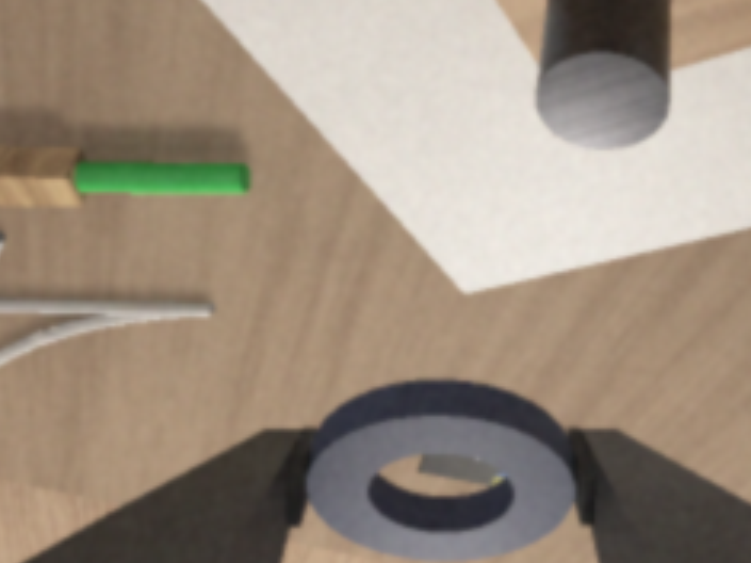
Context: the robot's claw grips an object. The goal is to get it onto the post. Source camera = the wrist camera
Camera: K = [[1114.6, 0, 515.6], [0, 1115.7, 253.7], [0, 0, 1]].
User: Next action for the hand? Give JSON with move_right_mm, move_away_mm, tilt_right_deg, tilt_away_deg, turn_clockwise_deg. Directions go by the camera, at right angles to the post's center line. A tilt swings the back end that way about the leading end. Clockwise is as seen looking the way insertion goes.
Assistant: {"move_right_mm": 16.1, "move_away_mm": -26.3, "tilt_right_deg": -5, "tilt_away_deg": 7, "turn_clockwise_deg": 0}
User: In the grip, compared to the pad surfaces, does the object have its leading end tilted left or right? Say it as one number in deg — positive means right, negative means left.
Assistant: 2
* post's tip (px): (602, 103)
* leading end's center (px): (443, 457)
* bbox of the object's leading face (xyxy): [312, 377, 572, 524]
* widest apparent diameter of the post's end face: 135 px
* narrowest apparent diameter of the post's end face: 96 px
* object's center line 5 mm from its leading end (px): (441, 489)
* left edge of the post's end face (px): (535, 96)
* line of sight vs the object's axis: 56°
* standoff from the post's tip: 42.7 mm
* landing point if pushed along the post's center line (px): (479, 211)
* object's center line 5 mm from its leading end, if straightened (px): (437, 491)
